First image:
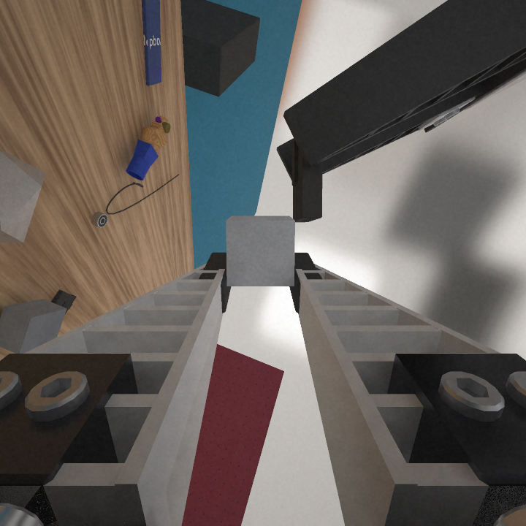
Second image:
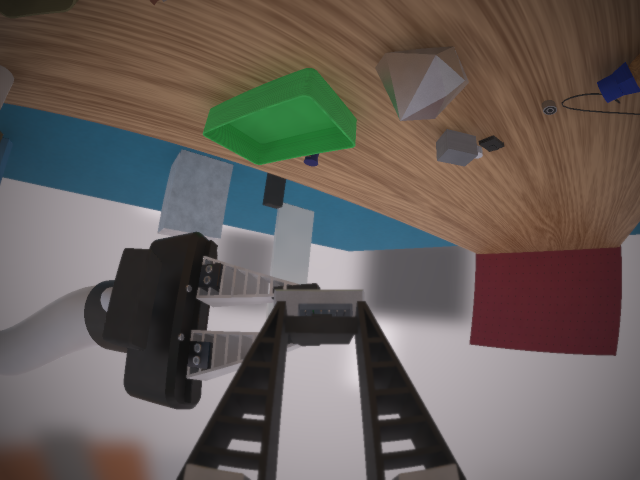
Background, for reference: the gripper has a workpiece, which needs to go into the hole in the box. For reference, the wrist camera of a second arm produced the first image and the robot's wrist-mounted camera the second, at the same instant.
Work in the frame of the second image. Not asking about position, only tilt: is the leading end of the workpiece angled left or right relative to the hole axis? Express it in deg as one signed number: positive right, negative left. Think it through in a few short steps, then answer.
Leading end at [321, 338]
20 mm back along its center line: [321, 329]
If it were straight, that would be at [321, 330]
The difference has a component of 0.2 px left
At about 2.27 px/mm, that's 0.2 / 2.27 = 0.1 mm
Its tail end leans asin(0.1 / 20) = 0° that way
=> 0
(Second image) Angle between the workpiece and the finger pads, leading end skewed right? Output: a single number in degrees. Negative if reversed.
0
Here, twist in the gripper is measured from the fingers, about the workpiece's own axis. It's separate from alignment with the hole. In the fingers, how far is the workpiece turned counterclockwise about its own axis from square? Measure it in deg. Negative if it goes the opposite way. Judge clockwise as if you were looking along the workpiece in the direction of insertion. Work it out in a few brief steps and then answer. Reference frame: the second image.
Across its leading end, its midline runs from [293, 337] to [349, 338]
Square in the fingers, that would run from [293, 337] to [349, 337]
So it's rolled about 1° clockwise
=> -1
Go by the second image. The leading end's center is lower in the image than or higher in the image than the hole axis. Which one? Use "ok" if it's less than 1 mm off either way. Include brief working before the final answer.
Leading end at [321, 338], hole at [325, 310]
Gap along the axis ≈ 0.2 mm
Pushed straight in, it lands at [321, 338]
Its miss has a component of 28.2 px down in the image
Scale that way ≈ 1.87 px/mm
Offset = 28.2 / 1.87 = 15.1 mm
=> Lower
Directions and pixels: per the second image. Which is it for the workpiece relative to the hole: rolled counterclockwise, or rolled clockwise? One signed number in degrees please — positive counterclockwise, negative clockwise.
-1
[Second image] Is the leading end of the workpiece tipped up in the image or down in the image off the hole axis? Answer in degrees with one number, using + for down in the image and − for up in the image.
1
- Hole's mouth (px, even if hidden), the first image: [265, 221]
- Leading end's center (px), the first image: [305, 220]
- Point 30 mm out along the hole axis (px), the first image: [265, 140]
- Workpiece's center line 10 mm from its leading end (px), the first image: [305, 193]
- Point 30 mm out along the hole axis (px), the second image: [326, 291]
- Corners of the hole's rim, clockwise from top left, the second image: [298, 303], [352, 303], [352, 316], [297, 316]
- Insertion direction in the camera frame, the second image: [0.00, 0.48, 0.88]
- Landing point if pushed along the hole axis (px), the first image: [305, 221]
